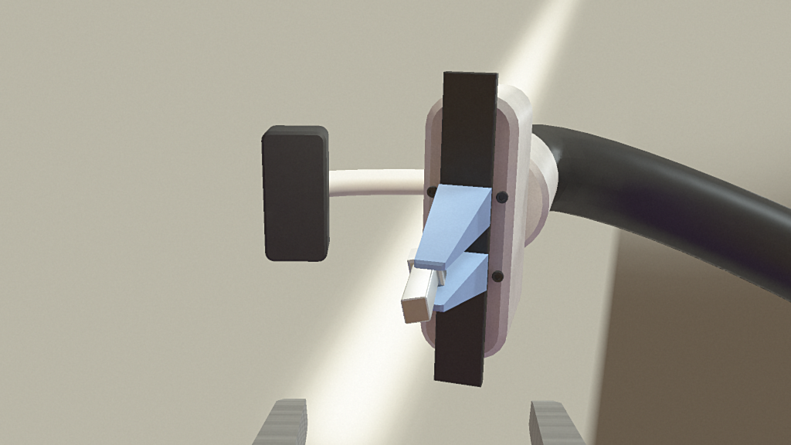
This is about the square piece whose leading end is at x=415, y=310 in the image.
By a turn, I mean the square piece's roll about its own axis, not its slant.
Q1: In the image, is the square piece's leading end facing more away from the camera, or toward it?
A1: toward

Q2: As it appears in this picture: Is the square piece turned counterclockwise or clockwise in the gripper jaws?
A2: counterclockwise
